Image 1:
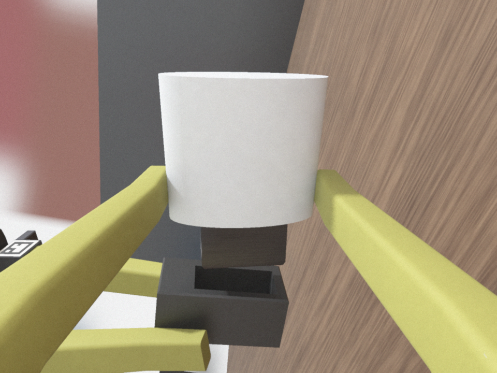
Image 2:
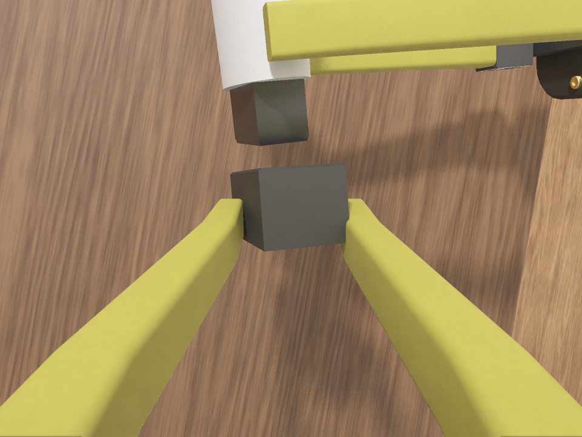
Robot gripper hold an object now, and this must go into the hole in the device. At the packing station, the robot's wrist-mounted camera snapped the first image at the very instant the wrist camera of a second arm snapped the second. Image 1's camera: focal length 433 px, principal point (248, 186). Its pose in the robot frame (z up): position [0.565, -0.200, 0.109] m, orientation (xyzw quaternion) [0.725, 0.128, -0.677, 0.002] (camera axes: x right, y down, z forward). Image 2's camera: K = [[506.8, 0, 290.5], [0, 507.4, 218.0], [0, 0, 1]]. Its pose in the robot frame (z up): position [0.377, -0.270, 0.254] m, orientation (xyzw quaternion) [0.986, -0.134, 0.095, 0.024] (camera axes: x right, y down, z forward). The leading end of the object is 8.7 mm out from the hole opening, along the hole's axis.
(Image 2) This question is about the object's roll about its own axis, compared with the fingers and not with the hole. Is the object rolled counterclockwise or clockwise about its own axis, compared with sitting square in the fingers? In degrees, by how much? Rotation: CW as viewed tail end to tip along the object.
8 degrees counterclockwise
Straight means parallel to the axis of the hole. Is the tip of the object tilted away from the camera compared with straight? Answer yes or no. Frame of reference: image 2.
yes
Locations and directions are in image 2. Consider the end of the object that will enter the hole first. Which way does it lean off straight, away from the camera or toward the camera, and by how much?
Away from the camera, 7°
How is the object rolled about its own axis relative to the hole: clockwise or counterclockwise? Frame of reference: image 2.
counterclockwise
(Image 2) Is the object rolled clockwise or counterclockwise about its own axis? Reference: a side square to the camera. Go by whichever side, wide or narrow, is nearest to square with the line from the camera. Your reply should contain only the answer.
counterclockwise
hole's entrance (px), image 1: (235, 279)
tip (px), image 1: (241, 257)
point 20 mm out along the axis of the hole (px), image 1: (242, 233)
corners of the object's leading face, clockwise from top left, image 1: (202, 250), (275, 247), (283, 265), (203, 268)
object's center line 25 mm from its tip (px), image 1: (242, 196)
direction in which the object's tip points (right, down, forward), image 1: [-0.02, 0.95, 0.32]
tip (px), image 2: (269, 142)
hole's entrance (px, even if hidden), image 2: (279, 168)
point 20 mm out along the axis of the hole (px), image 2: (274, 105)
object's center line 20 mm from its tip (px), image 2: (263, 77)
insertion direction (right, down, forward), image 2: [0.07, 0.99, 0.08]
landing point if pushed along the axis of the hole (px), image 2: (271, 169)
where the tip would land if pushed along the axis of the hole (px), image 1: (238, 276)
